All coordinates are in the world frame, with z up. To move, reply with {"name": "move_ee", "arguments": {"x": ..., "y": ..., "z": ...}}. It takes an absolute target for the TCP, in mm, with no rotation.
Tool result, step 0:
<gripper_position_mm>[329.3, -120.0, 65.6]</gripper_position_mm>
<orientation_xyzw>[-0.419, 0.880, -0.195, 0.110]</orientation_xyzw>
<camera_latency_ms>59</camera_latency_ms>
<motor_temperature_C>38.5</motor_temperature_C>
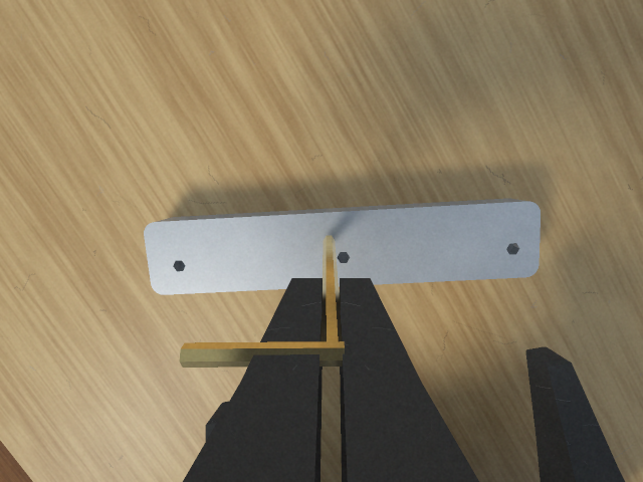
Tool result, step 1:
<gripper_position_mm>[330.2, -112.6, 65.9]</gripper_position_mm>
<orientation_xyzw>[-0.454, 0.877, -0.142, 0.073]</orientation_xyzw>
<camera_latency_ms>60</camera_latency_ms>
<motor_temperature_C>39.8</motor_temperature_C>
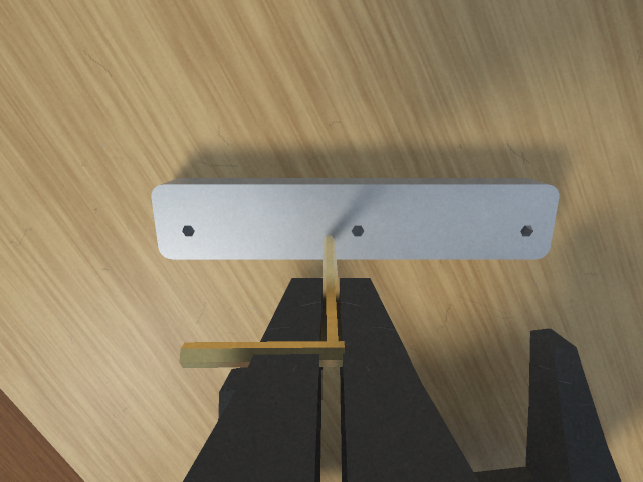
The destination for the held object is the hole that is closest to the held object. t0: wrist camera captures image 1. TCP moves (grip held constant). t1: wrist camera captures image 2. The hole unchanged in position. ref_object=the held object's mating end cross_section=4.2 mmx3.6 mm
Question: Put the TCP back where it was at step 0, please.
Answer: {"name": "move_ee", "arguments": {"x": 329.3, "y": -120.0, "z": 65.6}}
